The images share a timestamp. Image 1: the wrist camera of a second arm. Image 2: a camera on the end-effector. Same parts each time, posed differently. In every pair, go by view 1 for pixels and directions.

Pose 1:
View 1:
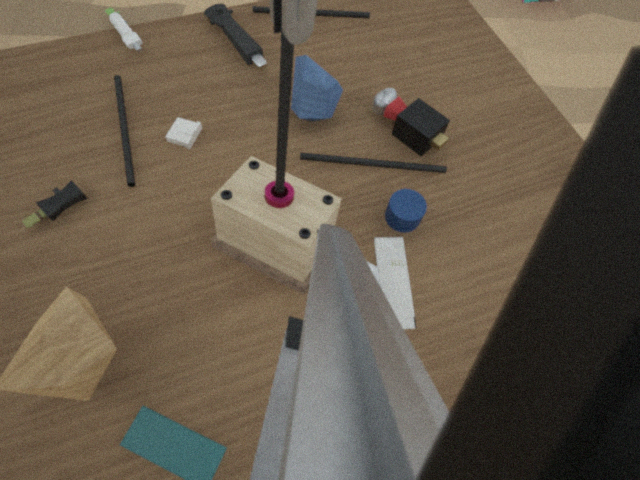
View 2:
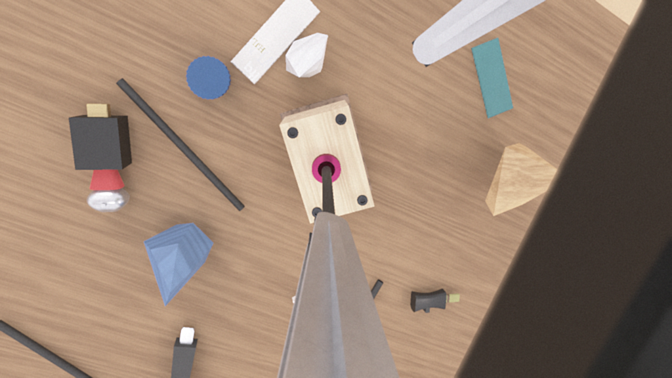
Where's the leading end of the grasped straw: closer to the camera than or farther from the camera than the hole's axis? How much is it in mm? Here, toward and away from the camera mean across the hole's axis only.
0.0 mm
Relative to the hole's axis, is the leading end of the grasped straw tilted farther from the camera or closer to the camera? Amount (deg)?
0°
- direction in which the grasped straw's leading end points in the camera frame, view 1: [-0.12, 0.57, 0.81]

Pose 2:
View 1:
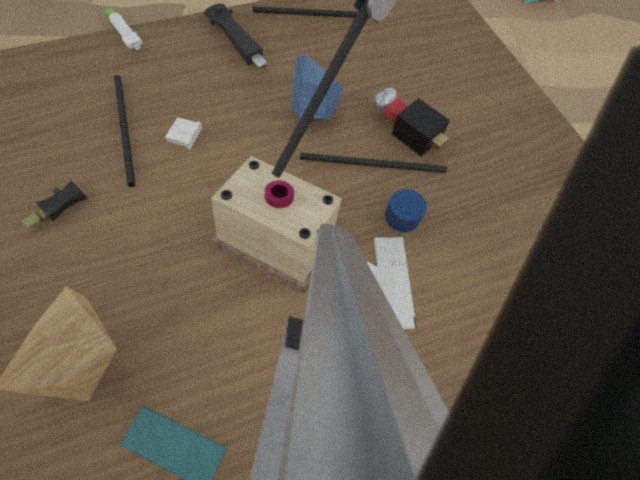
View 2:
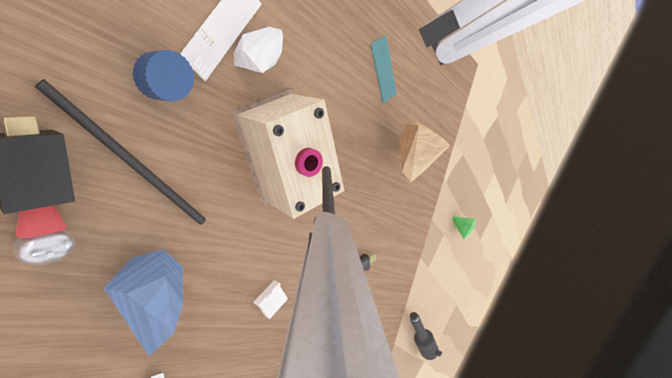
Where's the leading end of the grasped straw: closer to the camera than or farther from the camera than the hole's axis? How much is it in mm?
closer, 0.2 mm
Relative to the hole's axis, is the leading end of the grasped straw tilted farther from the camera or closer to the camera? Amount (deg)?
closer, 25°
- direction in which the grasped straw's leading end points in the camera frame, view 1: [-0.50, 0.77, 0.41]
